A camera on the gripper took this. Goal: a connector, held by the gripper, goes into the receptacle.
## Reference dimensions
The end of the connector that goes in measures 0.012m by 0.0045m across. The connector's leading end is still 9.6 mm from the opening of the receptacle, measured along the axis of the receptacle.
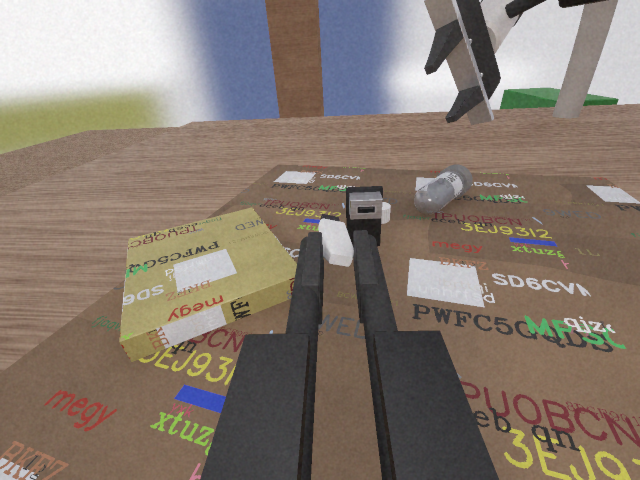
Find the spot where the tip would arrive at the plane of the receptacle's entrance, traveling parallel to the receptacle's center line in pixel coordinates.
(329,211)
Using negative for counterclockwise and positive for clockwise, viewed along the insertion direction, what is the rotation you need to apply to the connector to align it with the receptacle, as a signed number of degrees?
-18°
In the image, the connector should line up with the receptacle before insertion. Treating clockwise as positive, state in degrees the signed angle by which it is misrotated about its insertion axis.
+18°
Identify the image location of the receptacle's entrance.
(366,209)
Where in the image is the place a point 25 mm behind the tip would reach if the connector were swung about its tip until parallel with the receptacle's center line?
(329,236)
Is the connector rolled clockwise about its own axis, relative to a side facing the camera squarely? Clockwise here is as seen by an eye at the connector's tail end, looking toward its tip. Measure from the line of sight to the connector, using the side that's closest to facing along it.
yes
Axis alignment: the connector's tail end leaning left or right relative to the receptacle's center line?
right
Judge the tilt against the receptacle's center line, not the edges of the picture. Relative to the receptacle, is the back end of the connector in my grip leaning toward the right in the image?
Yes
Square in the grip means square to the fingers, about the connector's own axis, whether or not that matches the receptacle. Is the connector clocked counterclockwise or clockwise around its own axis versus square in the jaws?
clockwise
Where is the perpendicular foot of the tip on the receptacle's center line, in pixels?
(367,216)
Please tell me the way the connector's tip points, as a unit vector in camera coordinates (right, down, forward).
[-0.10, -0.49, 0.87]
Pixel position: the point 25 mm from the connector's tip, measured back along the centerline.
(334,235)
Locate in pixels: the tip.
(329,217)
